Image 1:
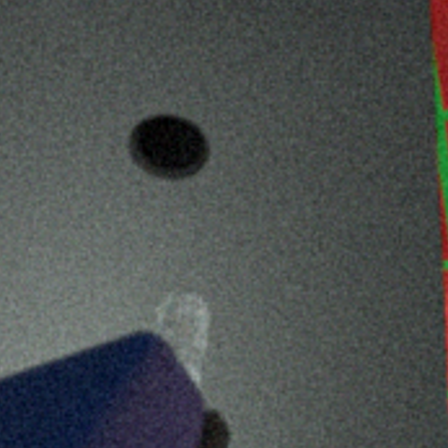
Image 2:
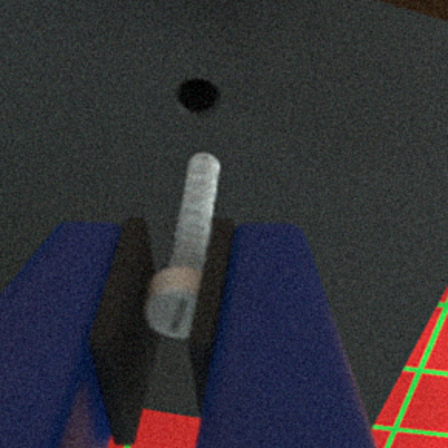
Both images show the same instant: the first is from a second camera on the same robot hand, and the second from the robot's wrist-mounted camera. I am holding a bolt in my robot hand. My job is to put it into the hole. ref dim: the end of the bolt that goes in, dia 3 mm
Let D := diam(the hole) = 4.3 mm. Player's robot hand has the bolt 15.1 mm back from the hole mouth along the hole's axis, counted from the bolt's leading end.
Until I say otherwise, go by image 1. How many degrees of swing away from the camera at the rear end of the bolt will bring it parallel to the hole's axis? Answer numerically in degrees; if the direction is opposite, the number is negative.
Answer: 3.6

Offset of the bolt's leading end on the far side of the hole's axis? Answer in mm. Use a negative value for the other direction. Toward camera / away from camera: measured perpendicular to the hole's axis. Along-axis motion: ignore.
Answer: 0.1
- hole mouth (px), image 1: (169, 147)
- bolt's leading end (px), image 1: (184, 312)
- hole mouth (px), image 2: (197, 98)
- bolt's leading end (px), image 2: (204, 164)
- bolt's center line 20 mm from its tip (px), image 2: (180, 302)
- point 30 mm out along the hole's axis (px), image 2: (188, 277)
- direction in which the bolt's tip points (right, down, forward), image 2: [-0.03, -0.65, 0.76]
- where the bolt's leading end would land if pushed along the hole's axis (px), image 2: (207, 84)
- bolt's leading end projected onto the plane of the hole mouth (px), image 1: (201, 154)

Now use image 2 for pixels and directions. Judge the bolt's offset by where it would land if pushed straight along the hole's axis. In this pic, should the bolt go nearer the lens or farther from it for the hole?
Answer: Farther

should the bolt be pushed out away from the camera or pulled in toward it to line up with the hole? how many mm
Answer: pushed out away from the camera, 1.8 mm
